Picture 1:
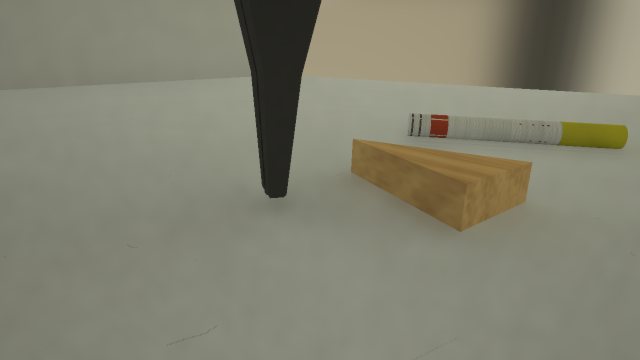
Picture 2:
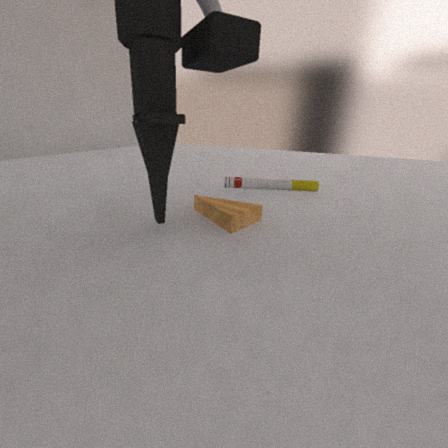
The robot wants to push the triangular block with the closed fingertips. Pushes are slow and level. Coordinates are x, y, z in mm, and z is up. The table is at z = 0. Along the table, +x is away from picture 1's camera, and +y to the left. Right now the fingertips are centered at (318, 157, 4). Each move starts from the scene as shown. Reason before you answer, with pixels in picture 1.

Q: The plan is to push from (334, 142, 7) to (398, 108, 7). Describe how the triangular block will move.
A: Center of mass: (440, 178)
Path: (314, 176) to (380, 146)
Looking along the push, its line passes 44 mm left of the center of mass.
Pushing on the left turns it clockwise.
Answer: It slides, and turns clockwise by about 20° (seen from above).

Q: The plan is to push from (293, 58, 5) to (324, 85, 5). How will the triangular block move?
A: Center of mass: (440, 178)
Path: (587, 227) to (467, 193)
The line of the push goes through the center of mass.
That leaves almost no lever to turn it.
Answer: It slides along with almost no turn.

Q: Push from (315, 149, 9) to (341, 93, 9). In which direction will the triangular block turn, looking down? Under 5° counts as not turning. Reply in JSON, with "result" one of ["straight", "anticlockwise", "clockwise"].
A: Center of mass: (440, 178)
Path: (295, 185) to (433, 171)
Looking along the push, its line passes 8 mm left of the center of mass.
Pushing on the left turns it clockwise.
Answer: {"result": "clockwise"}

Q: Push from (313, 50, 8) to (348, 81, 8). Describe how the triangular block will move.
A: Center of mass: (440, 178)
Path: (578, 199) to (457, 171)
Looking along the push, its line passes 18 mm right of the center of mass.
Pushing on the right turns it counterclockwise.
Answer: It slides, and turns counterclockwise by about 45° (seen from above).

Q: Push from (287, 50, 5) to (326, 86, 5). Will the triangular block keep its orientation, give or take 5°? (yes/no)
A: Center of mass: (440, 178)
Path: (626, 238) to (462, 193)
The line of the push goes through the center of mass.
That leaves almost no lever to turn it.
Answer: yes

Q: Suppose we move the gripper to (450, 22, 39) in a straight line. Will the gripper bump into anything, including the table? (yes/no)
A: Path of the gripper's tip: (273, 193) to (506, 85)
Height above the table: 4 mm to 39 mm
After 49 mm, a finger hits the triangular block at (363, 142).
Answer: yes
